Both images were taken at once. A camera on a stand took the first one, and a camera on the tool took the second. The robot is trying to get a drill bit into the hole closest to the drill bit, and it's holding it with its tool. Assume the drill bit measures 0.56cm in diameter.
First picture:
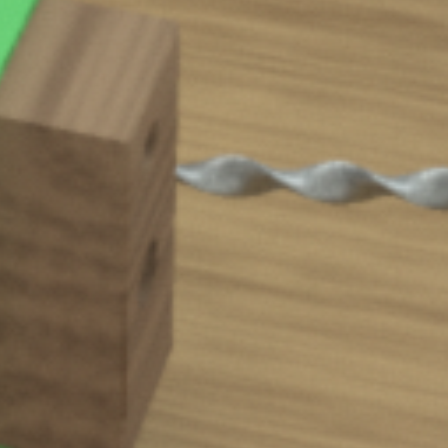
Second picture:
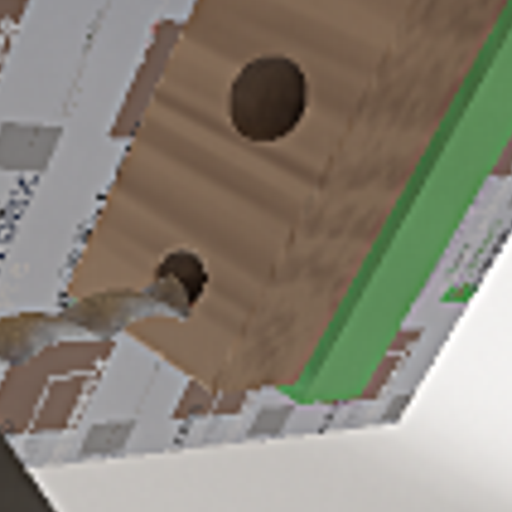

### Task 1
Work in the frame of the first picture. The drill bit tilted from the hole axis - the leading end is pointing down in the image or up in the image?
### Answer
down

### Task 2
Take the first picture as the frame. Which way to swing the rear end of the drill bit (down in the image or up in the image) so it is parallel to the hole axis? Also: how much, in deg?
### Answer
7.8 degrees down

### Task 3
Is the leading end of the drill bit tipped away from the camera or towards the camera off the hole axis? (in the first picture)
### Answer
away

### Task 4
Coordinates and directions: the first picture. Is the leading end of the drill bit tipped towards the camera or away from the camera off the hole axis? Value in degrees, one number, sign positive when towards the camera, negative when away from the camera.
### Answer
-6.5

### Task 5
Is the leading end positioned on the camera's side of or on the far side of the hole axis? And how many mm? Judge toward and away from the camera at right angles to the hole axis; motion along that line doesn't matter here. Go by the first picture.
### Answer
3.1 mm to the camera's side

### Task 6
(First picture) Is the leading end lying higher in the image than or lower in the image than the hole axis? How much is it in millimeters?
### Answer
2.5 mm lower

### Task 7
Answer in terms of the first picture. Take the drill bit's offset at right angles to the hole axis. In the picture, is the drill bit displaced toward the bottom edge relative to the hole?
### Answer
Yes
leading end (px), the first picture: (181, 173)
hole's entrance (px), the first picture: (150, 147)
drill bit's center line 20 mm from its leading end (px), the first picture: (331, 182)
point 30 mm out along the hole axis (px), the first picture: (374, 193)
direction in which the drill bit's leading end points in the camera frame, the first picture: [-0.94, -0.01, 0.34]
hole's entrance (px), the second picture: (179, 278)
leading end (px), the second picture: (178, 297)
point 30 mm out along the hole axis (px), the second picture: (19, 282)
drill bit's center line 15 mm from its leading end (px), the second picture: (90, 320)
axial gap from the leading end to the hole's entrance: 5.3 mm
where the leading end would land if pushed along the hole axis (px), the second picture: (203, 296)
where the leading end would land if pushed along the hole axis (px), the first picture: (142, 165)

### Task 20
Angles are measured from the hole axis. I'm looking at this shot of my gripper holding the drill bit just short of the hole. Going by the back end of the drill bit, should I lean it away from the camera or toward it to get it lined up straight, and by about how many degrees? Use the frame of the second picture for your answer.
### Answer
Toward the camera, 5.7°

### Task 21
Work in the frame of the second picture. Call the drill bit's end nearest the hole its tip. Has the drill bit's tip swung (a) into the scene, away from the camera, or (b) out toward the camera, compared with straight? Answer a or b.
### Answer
b
